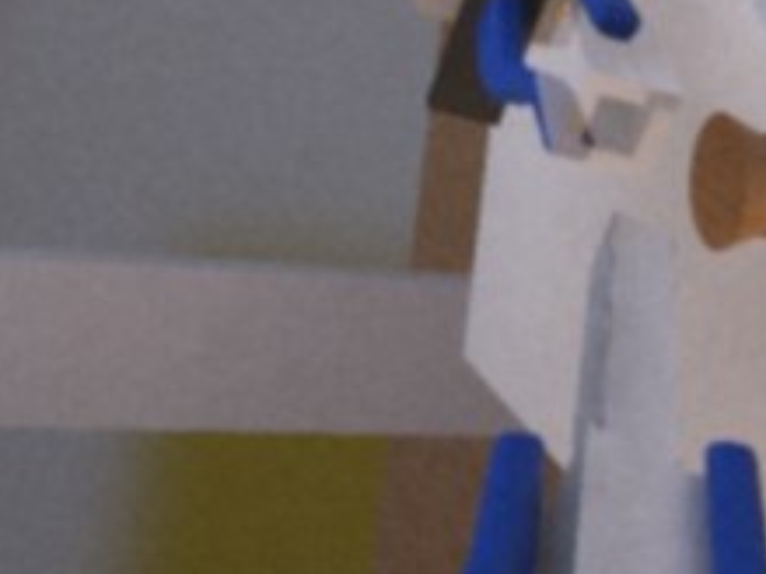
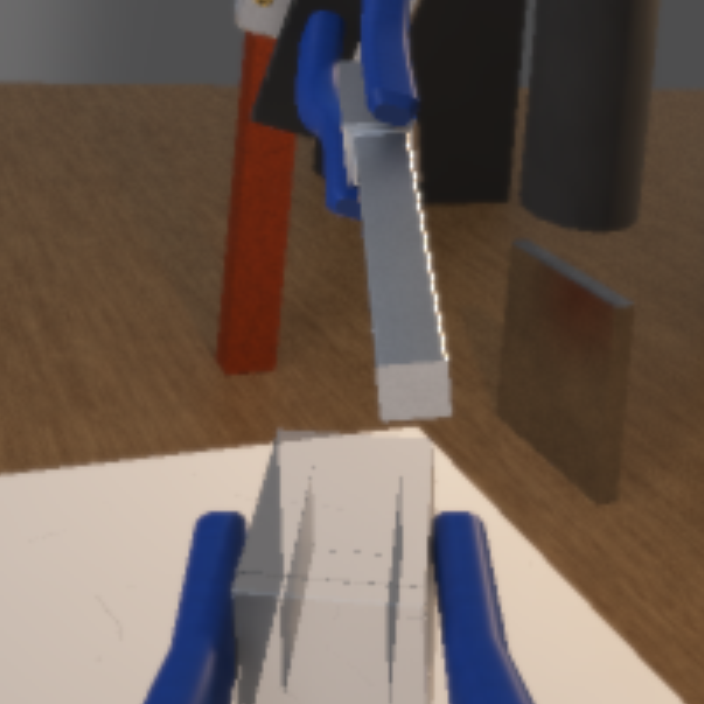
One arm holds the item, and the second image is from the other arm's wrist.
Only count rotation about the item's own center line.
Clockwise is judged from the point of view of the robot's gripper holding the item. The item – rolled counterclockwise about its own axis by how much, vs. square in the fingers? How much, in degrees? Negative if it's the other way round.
-24

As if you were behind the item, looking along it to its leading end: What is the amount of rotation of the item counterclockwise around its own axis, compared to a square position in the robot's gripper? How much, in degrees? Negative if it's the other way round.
-24

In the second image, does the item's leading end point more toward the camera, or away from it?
Toward

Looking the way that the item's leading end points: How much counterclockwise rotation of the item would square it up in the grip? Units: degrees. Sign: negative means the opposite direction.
24
